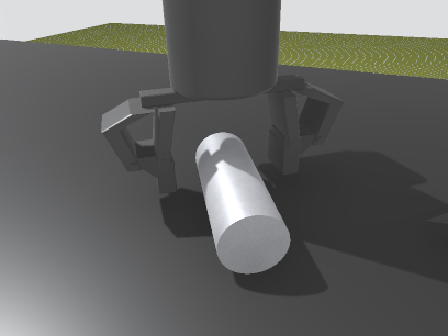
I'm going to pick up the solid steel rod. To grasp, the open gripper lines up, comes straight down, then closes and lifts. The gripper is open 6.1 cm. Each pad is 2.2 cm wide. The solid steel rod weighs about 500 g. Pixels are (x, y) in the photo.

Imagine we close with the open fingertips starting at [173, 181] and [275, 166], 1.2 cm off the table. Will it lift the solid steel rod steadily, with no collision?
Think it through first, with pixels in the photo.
Way in: clear.
The fingers overlap it by 1.9 cm from their tips.
Width at the pads: 3.2 cm
Once gripped, the pads press on it head-on.
Weight: about 500 g
Center of mass: [234, 192], 2.6 cm horizontally from the middle of where it's gripped
The pads can hold that.
Answer: Yes
